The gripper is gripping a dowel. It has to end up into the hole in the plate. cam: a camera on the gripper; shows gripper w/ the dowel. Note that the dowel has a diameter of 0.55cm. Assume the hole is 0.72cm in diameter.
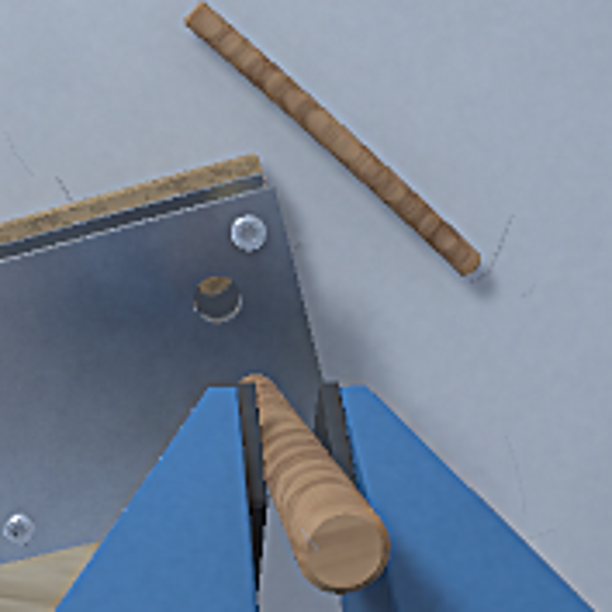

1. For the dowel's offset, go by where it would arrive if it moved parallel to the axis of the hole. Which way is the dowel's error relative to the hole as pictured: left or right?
Right

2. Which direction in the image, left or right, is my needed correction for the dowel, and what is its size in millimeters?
Left, 3.0 mm

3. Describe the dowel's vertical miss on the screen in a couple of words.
Too far down

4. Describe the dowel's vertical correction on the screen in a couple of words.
Move it up

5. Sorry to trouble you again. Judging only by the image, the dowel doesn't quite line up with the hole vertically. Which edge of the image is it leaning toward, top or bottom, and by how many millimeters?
Bottom, 5.2 mm

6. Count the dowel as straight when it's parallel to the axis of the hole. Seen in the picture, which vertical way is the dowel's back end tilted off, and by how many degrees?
Up, 10.4°

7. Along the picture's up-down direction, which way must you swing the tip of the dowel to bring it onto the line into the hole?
Upward

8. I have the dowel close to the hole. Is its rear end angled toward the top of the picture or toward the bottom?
Top
